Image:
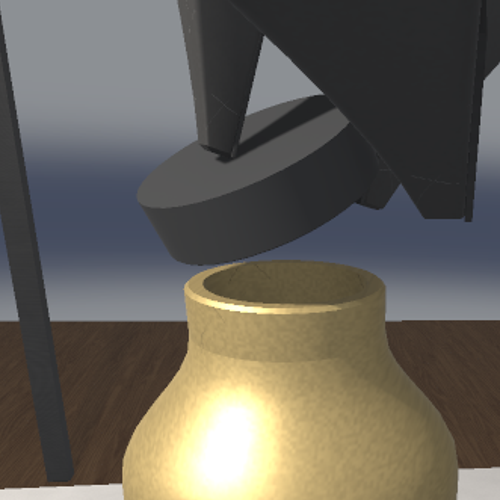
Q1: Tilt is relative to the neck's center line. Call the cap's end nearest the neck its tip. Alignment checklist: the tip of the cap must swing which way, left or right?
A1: left
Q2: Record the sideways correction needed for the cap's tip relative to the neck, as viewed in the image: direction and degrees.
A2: Left, 22.4°
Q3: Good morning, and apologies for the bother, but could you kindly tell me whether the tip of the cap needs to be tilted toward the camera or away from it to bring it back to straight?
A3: Toward
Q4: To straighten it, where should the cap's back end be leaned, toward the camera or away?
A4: It should be leaned away from the camera.
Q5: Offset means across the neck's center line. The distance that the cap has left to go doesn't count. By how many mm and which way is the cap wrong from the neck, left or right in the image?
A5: 2.0 mm left
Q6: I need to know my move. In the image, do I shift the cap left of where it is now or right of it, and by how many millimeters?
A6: Right of it, 2.0 mm
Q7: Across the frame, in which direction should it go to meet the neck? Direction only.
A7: right
